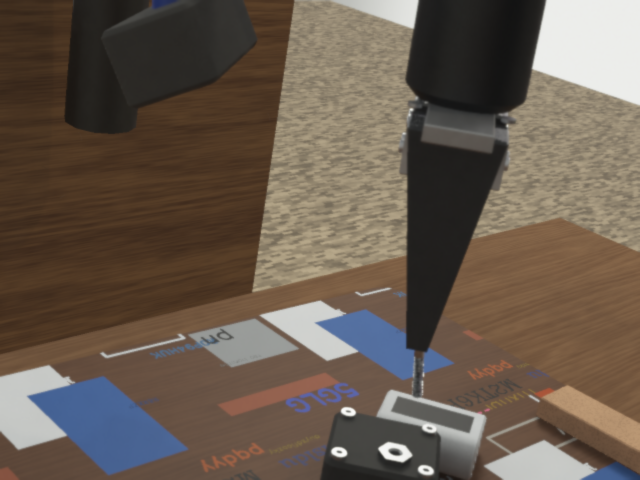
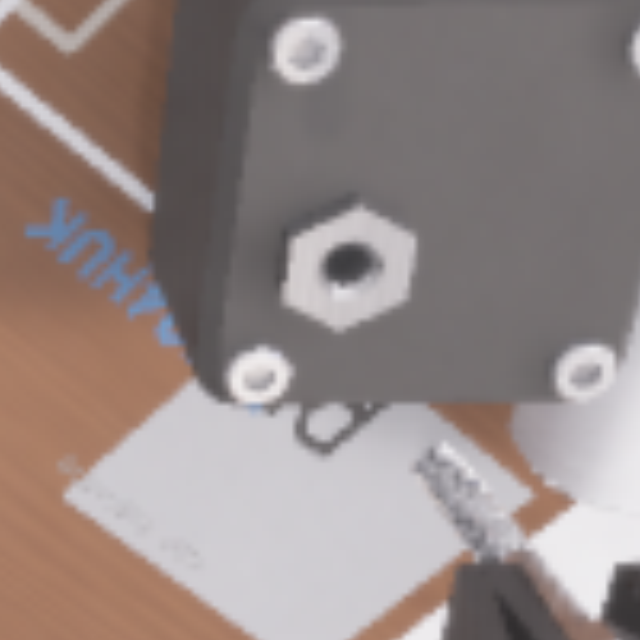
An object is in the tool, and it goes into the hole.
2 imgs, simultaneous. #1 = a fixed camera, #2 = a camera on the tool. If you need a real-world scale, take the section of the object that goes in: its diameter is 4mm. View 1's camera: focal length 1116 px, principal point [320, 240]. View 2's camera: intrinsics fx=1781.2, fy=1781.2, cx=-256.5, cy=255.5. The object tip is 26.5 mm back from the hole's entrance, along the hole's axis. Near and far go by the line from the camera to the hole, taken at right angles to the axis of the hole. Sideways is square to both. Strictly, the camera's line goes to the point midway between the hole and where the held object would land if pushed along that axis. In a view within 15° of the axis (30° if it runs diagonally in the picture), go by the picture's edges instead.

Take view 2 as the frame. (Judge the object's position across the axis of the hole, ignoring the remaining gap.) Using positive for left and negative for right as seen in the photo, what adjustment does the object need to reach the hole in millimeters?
-2.2 mm
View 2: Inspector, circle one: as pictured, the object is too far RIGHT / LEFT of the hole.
Left
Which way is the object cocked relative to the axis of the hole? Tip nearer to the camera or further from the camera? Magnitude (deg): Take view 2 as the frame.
further, 7°
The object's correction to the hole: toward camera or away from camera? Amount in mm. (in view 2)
Toward camera, 3.0 mm.
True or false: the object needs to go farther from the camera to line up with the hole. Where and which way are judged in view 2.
False
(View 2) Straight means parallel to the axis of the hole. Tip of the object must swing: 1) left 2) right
2
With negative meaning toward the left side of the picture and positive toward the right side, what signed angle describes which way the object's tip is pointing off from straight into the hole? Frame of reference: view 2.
-4°
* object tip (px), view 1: [417, 395]
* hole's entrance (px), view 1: [395, 452]
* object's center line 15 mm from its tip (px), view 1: [418, 361]
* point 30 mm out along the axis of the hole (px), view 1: [409, 385]
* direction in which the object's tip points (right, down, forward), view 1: [-0.01, 0.93, 0.36]
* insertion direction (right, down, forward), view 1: [-0.15, 0.92, 0.37]
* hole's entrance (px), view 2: [349, 270]
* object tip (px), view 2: [436, 465]
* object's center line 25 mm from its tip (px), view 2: [565, 631]
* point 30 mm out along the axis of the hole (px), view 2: [462, 452]
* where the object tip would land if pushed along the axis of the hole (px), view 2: [341, 304]
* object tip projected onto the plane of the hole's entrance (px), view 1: [404, 454]
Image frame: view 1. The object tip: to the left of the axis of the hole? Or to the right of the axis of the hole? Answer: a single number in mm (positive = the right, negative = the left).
3.7
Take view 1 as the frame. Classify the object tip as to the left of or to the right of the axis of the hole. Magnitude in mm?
right, 3.7 mm
